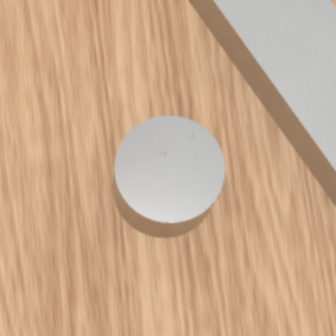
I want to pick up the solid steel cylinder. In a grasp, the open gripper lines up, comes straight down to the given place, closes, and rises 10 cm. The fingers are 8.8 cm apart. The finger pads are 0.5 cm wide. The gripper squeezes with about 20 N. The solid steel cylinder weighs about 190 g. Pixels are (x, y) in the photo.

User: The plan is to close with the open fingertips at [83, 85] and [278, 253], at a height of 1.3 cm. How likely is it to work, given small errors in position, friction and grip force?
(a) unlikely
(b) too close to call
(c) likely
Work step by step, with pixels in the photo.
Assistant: Way in: clear.
The fingers overlap it by 1.1 cm from their tips.
Width at the pads: 3.5 cm
Once gripped, the pads press on it head-on.
Weight: about 190 g
Center of mass: [166, 178], 0.5 cm horizontally from the middle of where it's gripped
The pads can hold that.
Answer: c
